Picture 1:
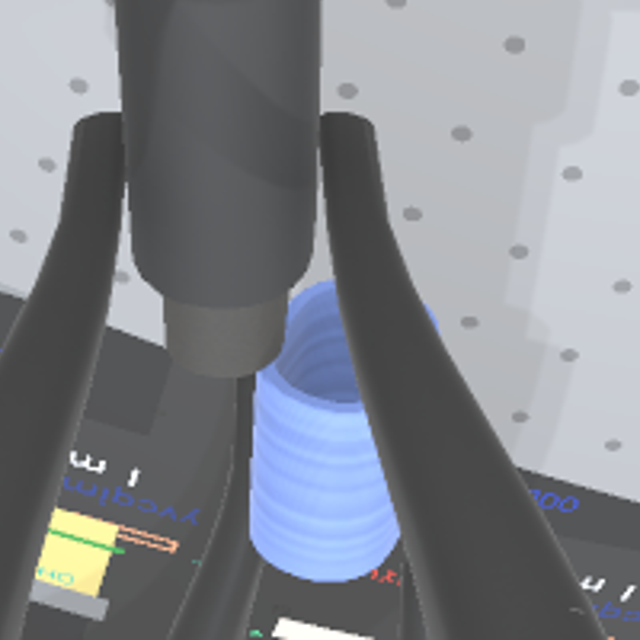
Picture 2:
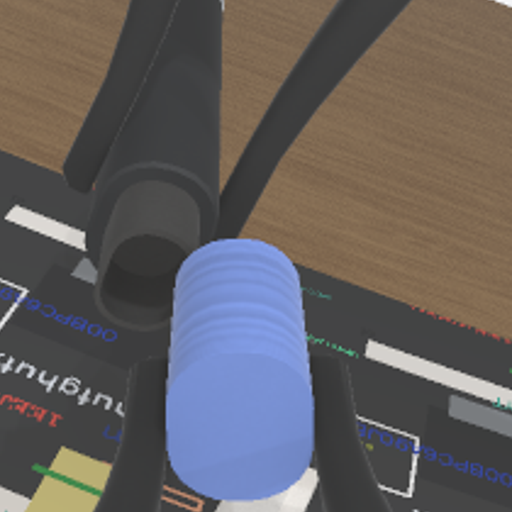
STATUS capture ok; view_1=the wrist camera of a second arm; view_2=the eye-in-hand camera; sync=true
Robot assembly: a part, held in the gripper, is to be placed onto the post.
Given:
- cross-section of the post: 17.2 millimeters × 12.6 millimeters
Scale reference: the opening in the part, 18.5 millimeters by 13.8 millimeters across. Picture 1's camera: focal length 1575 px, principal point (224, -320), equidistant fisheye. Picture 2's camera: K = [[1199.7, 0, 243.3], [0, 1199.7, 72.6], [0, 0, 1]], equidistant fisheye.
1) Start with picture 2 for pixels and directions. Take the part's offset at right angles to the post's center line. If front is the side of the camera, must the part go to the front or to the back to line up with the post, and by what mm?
To the front, 2.7 mm.

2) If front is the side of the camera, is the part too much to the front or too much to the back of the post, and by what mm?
Too much to the back, 2.7 mm.

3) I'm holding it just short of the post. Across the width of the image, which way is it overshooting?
To the right.

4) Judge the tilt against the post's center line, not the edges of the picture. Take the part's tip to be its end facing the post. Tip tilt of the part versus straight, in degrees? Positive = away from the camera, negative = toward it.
+5°

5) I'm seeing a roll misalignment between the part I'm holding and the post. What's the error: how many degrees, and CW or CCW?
22° CCW

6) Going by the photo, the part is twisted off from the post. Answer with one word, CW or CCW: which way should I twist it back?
CW
